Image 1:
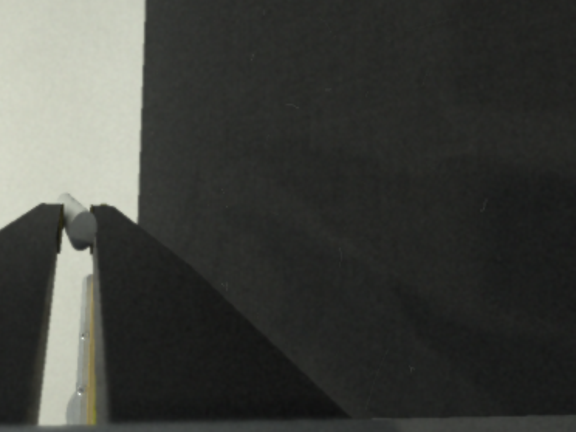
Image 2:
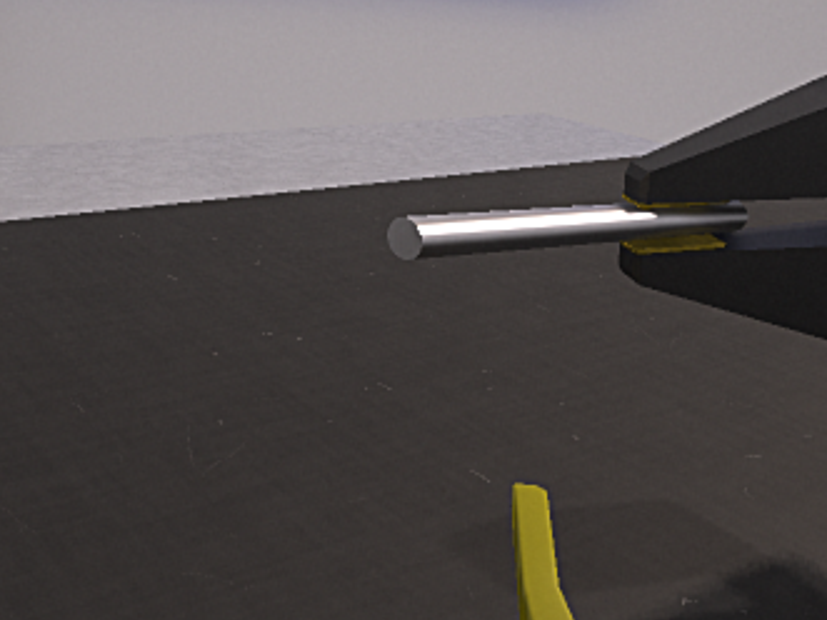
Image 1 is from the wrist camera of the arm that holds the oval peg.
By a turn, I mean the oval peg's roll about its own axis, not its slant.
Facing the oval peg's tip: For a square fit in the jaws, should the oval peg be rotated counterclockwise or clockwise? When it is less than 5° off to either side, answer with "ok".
clockwise

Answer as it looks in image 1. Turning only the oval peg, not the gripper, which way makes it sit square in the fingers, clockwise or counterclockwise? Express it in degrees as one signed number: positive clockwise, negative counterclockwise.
-10

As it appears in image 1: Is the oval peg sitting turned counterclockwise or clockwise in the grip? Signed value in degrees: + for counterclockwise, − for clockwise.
-10
